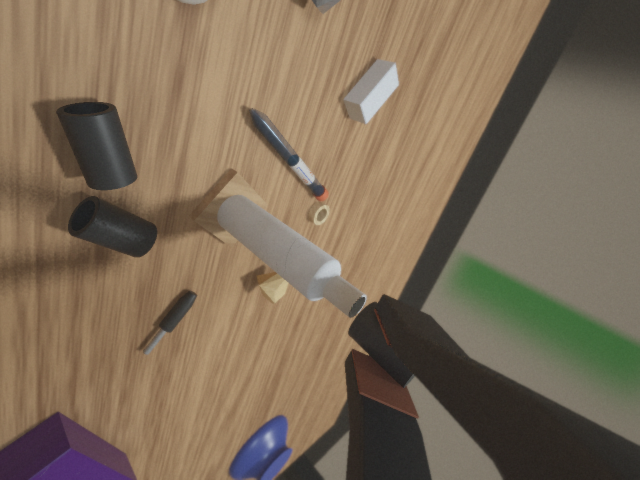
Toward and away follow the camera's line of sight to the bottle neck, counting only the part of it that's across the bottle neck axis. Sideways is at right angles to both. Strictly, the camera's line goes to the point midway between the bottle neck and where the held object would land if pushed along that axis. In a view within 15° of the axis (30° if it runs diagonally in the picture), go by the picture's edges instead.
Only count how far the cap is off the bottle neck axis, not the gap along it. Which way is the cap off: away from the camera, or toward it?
toward
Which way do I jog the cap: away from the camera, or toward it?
away
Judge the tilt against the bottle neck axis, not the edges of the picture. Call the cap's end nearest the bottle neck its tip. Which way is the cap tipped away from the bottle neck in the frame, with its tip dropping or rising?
rising
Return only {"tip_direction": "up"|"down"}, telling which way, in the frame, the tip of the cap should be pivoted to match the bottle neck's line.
{"tip_direction": "down"}
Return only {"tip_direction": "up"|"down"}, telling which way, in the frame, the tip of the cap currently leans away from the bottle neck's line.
{"tip_direction": "up"}
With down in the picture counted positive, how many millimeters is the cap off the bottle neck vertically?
3 mm
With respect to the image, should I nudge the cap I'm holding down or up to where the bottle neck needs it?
up
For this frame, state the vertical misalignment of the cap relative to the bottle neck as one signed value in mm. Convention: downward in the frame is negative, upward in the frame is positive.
-3 mm
